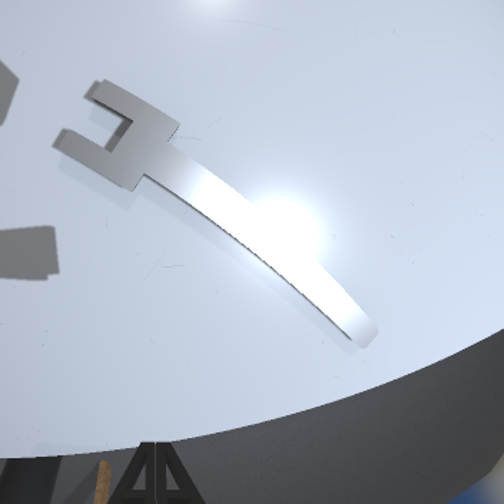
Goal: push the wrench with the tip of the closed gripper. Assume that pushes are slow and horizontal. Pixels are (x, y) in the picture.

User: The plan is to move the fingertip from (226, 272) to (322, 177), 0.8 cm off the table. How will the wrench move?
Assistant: It slides, and turns counterclockwise by about 30° (seen from above).
